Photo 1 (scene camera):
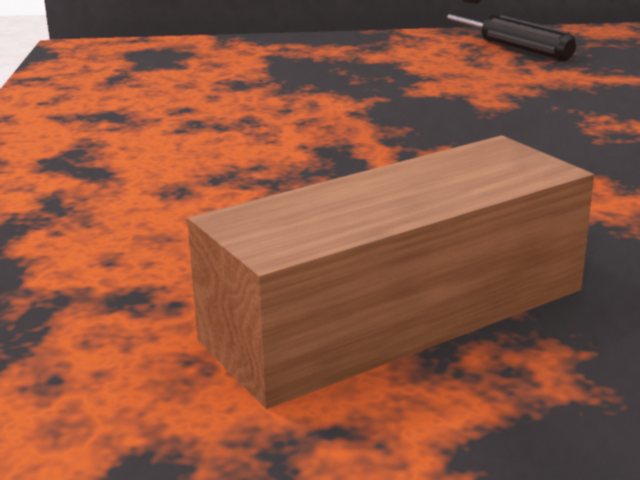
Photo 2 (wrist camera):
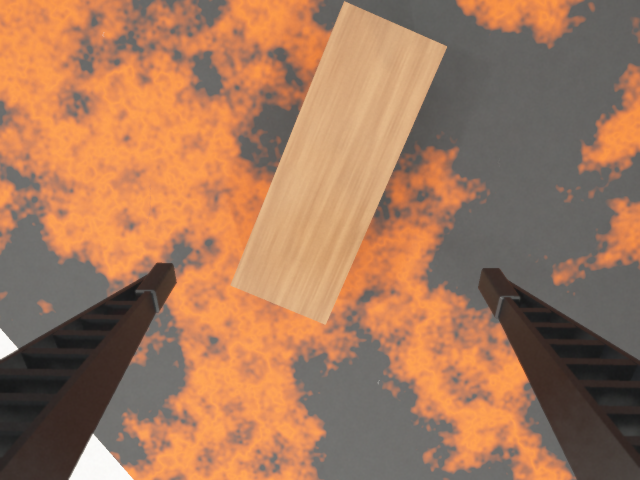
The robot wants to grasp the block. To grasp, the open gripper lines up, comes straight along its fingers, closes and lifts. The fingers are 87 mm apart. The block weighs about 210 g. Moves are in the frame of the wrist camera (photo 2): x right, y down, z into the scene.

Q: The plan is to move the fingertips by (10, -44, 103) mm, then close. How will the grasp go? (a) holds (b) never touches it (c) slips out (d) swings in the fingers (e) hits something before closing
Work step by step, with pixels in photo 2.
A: Open fingertips: (261, 175) and (424, 177)
Their height above the table: 22 mm
Way in: clear.
The fingers overlap it by 29 mm from their tips.
Width at the pads: 58 mm
Once gripped, the pads press on it about 20° from head-on.
Weight: about 210 g
Center of mass: (333, 172)
The pads can hold that.
Answer: a

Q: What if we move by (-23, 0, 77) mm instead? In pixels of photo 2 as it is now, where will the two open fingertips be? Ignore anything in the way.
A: (185, 260) and (368, 262)

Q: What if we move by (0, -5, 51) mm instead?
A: (218, 250) and (431, 254)

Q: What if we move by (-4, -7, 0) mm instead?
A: (161, 248) and (464, 253)

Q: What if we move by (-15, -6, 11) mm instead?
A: (141, 250) and (417, 254)

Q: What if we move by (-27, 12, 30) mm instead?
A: (129, 298) and (371, 302)

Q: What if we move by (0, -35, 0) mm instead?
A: (175, 151) and (479, 154)

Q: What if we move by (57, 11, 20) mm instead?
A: (364, 299) and (625, 304)
